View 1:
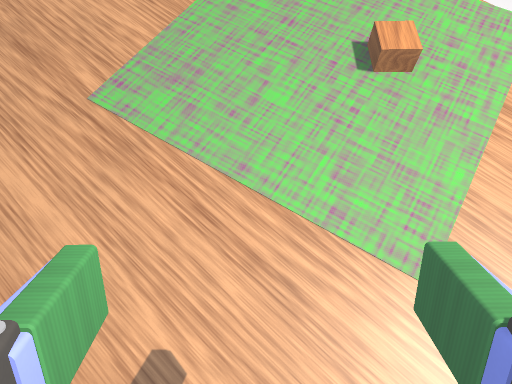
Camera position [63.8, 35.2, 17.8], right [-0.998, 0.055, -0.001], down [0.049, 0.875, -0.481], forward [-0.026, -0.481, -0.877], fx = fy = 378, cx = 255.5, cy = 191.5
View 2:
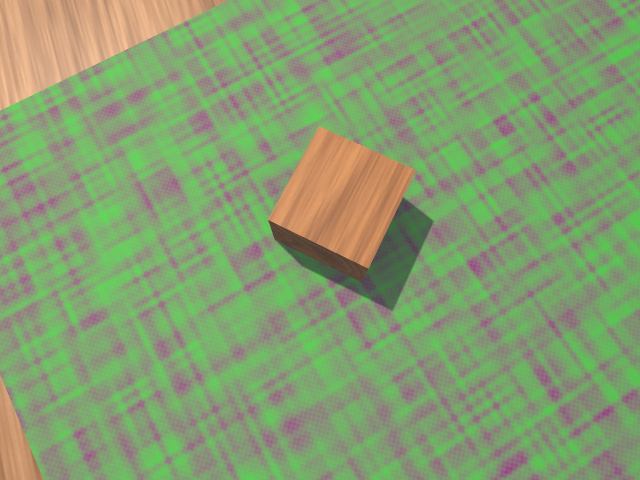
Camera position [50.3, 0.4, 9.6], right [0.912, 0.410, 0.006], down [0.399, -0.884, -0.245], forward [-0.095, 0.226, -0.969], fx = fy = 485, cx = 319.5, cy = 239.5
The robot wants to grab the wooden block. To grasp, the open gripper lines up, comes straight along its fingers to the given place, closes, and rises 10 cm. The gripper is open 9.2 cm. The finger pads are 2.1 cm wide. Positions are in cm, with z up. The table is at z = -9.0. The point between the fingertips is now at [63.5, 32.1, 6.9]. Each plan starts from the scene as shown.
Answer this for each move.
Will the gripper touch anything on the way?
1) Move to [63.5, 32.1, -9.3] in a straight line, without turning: Yes.
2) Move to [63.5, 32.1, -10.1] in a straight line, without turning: Yes.
